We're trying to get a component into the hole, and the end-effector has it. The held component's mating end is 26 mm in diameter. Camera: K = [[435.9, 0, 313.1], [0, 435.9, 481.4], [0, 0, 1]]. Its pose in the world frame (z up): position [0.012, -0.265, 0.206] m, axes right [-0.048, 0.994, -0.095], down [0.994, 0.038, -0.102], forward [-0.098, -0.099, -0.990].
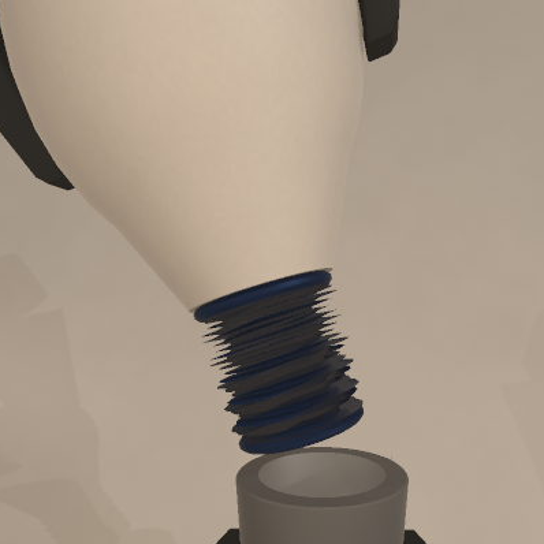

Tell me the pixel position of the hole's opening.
(321, 471)
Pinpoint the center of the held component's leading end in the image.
(302, 431)
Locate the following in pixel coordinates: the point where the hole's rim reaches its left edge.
(258, 472)
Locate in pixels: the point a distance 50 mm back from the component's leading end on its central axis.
(213, 129)
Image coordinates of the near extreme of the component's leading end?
(300, 448)
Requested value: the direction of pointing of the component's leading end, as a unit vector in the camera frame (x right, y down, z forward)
[0.27, 0.90, 0.34]
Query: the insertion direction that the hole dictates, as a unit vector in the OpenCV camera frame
[0.00, 0.93, 0.37]
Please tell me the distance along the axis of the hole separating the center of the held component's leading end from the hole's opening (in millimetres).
10.2 mm
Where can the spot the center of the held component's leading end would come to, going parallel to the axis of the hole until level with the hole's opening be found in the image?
(302, 479)
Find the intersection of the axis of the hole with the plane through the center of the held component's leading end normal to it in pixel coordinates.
(322, 425)
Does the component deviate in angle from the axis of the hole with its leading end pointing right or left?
right
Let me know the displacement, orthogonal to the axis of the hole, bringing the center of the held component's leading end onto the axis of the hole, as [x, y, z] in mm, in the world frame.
[-2.3, 3.5, -4.3]
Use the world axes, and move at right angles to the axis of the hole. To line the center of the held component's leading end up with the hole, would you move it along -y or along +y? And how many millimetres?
+y, 3.5 mm
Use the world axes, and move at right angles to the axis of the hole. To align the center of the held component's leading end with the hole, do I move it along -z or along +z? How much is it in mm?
-z, 4.3 mm
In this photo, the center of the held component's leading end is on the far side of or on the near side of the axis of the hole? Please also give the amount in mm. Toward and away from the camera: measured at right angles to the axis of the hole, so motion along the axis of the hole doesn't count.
near side, 4.5 mm
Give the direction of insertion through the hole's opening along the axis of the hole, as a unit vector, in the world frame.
[0.89, 0.00, -0.46]
